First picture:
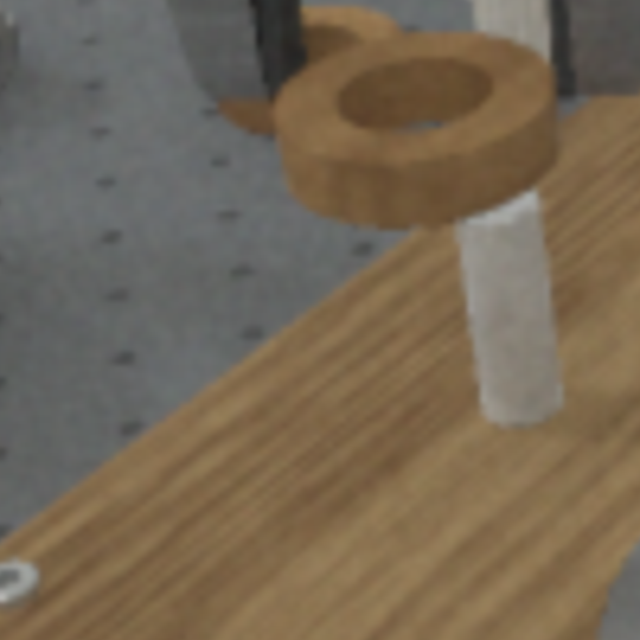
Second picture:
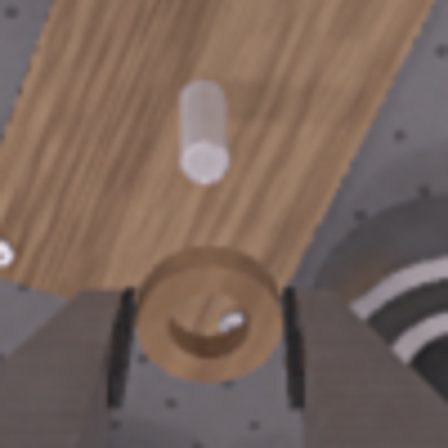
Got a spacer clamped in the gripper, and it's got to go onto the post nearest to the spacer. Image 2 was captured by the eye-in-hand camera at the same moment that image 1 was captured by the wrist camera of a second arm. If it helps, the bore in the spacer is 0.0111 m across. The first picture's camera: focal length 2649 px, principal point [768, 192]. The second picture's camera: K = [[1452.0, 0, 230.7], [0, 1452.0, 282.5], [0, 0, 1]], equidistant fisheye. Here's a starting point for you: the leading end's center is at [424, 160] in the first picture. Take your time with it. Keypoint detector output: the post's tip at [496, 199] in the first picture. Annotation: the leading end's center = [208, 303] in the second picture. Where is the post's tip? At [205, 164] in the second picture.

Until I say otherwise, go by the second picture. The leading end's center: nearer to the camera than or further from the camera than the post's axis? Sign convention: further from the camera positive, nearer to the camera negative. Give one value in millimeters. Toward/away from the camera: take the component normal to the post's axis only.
15.2
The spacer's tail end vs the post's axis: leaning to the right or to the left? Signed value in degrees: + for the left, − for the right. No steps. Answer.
0
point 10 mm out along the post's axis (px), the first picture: [481, 85]
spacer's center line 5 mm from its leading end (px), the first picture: [415, 97]
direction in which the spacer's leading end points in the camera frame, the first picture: [0.07, 0.86, 0.50]
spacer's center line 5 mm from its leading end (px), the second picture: [209, 325]
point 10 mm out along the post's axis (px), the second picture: [206, 202]
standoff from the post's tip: 12.0 mm
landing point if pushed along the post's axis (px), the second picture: [206, 254]
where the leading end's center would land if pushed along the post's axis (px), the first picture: [445, 303]
